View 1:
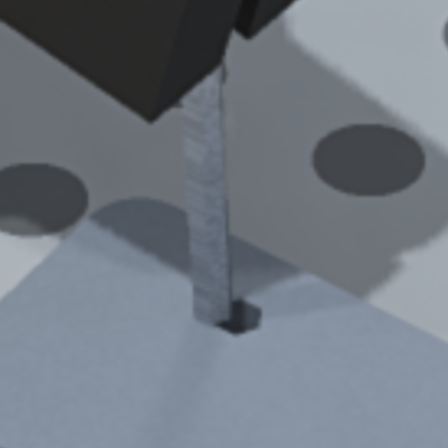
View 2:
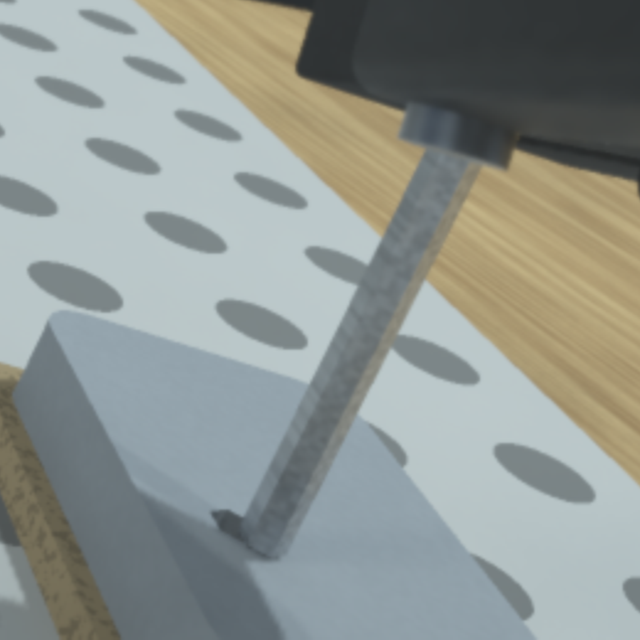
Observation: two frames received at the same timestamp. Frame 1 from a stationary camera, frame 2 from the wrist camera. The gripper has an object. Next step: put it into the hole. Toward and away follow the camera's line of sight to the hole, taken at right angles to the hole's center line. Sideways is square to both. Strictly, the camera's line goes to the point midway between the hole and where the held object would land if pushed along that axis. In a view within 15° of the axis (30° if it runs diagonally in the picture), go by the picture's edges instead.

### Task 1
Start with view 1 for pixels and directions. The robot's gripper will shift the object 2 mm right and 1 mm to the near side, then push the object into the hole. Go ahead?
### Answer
Yes. It's already straight, so go ahead.
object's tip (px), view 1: (213, 312)
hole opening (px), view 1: (238, 317)
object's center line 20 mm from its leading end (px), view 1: (204, 131)
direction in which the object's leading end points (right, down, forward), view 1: [0.07, 0.75, 0.65]
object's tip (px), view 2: (260, 544)
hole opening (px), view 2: (238, 527)
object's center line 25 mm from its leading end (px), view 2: (425, 215)
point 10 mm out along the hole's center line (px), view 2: (304, 402)
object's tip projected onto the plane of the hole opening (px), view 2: (259, 547)
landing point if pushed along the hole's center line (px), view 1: (213, 314)

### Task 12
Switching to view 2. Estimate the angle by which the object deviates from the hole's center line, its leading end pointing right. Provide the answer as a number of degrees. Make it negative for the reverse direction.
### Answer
1

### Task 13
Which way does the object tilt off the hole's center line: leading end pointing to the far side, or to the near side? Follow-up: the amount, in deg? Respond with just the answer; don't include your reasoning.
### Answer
far side, 2°

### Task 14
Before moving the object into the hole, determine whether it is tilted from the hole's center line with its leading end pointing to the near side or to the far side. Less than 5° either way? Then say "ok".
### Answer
ok
